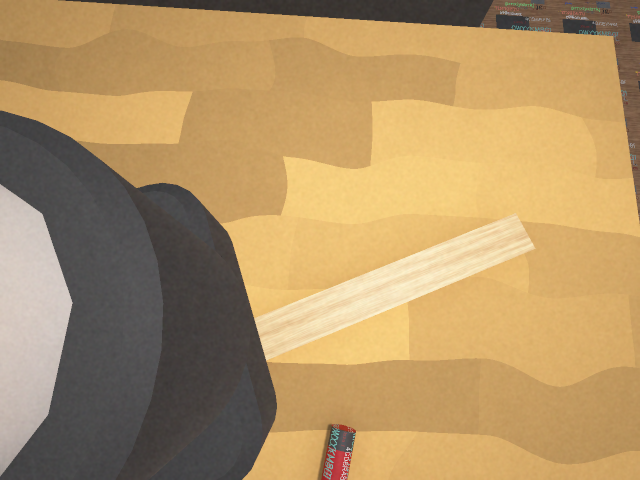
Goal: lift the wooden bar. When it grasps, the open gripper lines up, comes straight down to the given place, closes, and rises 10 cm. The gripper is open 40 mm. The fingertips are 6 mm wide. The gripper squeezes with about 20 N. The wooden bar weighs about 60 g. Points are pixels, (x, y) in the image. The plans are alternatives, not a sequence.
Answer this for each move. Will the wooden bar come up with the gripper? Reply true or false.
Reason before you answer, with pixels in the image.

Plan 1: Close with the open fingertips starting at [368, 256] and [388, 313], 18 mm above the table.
Way in: clear.
Between the pads: nothing. They close 2 mm short of it.
Answer: false

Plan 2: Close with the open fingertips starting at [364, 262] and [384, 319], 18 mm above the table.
Way in: clear.
Between the pads: nothing. They close 2 mm short of it.
Answer: false

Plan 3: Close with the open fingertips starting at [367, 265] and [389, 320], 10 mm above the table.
Way in: clear.
The fingers overlap it by 5 mm from their tips.
Width at the pads: 27 mm
Once gripped, the pads press on it head-on.
Weight: about 60 g
Center of mass: [375, 292], 1 mm horizontally from the middle of where it's gripped
The pads can hold that.
Answer: true

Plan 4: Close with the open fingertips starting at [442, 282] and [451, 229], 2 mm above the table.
Way in: a finger hits the wooden bar at [454, 282].
Answer: false

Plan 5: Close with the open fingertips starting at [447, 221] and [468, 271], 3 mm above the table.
Way in: a finger hits the wooden bar at [482, 270].
Answer: false
